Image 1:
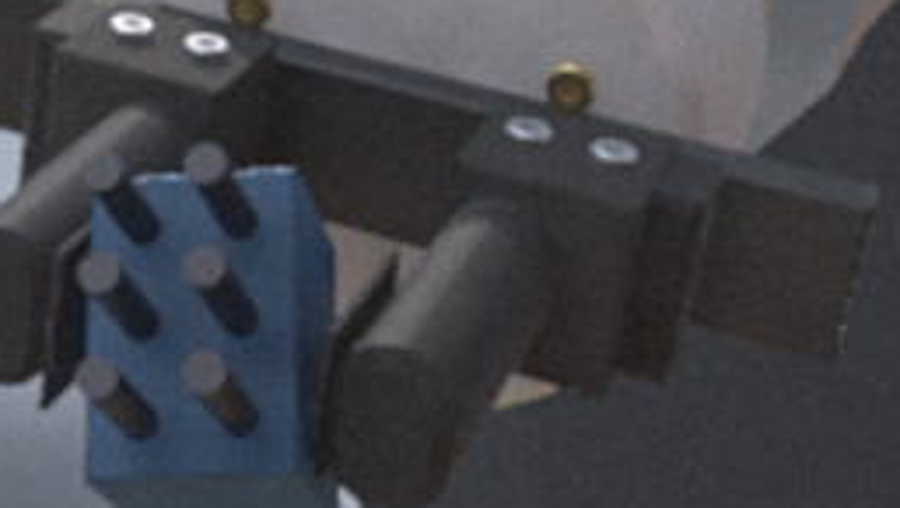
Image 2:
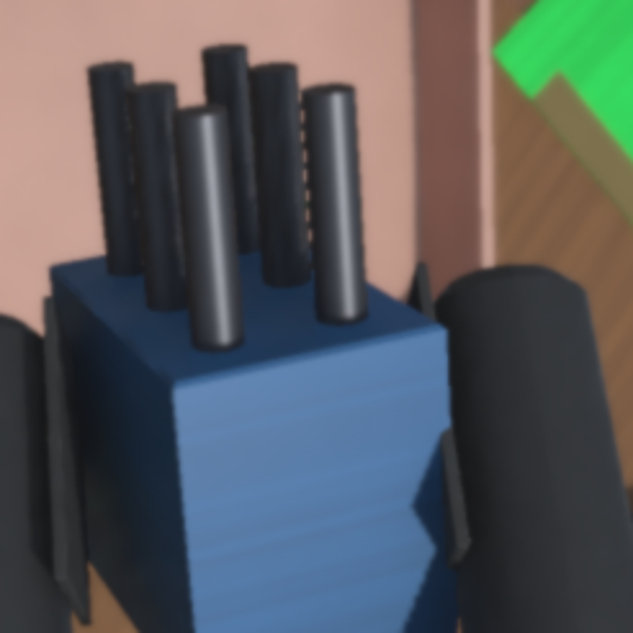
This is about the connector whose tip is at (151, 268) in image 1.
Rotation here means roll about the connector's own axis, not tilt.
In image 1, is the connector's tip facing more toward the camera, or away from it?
toward

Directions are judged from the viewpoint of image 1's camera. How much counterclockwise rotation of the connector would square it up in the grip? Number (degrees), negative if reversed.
-20

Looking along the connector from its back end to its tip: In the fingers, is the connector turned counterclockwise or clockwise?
clockwise
